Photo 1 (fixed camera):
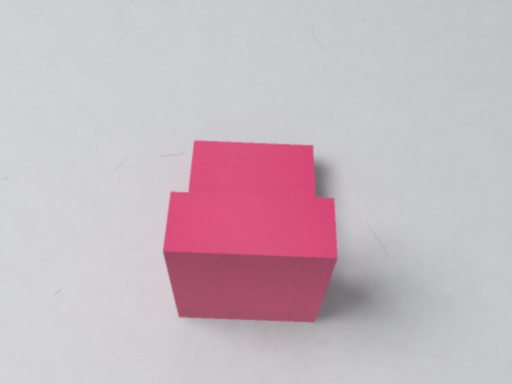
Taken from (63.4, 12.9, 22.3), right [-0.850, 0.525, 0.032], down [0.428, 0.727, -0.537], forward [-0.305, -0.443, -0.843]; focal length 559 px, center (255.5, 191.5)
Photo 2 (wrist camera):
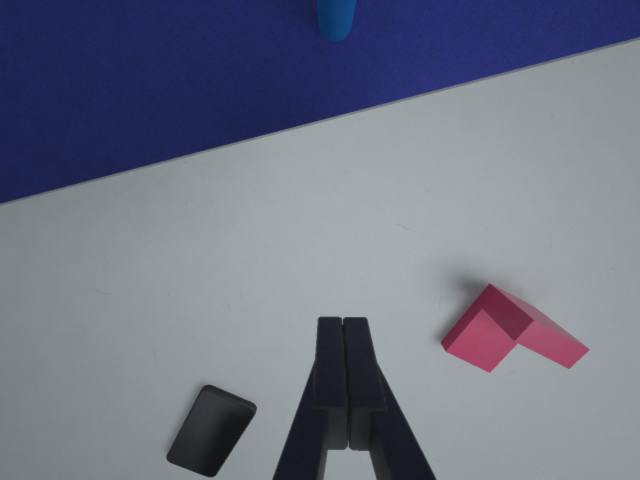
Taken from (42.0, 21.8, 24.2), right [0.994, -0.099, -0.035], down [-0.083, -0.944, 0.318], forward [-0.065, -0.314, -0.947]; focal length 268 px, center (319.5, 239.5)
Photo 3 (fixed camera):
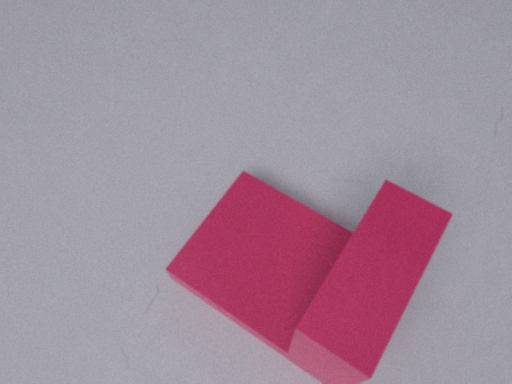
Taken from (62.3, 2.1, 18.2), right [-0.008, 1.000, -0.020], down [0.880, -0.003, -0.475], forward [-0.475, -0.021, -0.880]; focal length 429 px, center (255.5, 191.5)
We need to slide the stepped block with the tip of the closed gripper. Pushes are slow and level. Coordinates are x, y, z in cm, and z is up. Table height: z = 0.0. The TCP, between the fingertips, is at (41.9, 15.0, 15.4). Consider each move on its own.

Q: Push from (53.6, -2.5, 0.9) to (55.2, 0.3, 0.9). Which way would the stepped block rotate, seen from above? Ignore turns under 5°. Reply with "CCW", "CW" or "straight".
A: straight

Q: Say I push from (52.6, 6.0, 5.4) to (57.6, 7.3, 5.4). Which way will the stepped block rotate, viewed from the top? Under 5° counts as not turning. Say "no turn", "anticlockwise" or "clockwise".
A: clockwise

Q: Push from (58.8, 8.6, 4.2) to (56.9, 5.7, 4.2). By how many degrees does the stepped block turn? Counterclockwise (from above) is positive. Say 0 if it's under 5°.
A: 28
